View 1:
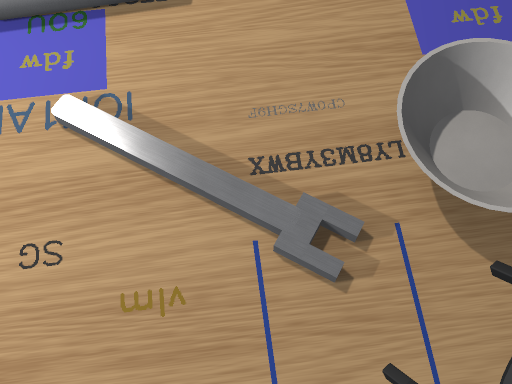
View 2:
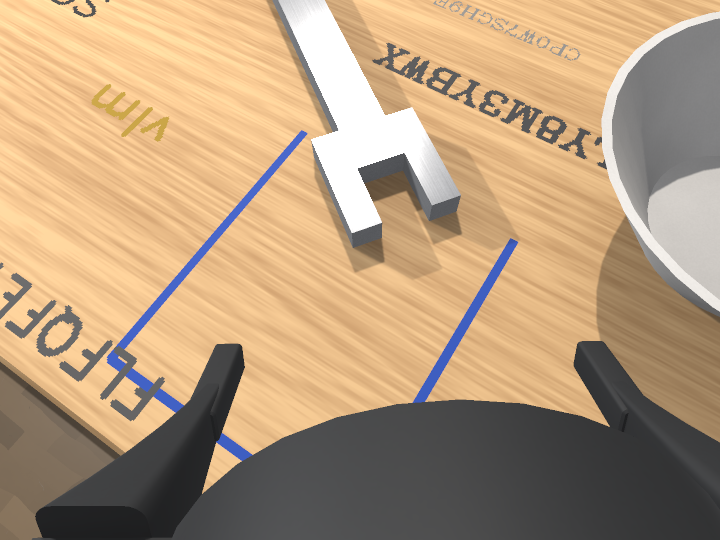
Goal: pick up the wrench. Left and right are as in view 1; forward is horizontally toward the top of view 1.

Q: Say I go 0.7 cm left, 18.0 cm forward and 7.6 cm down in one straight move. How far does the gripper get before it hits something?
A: About 5.1 cm
